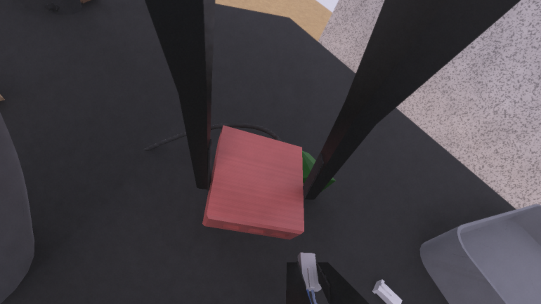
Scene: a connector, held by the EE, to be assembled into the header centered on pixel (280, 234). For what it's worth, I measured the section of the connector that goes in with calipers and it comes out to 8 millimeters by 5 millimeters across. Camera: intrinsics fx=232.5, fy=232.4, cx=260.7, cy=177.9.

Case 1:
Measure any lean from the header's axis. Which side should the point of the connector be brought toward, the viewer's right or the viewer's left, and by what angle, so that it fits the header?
The viewer's right, 3.9°
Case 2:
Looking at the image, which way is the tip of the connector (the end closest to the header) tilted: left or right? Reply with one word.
left
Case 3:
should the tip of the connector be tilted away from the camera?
no
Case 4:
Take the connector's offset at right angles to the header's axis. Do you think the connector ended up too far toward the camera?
No
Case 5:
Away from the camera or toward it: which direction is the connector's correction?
Toward the camera.
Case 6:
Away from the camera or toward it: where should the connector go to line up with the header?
Toward it
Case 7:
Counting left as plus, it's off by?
-13 mm
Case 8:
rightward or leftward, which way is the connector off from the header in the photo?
rightward
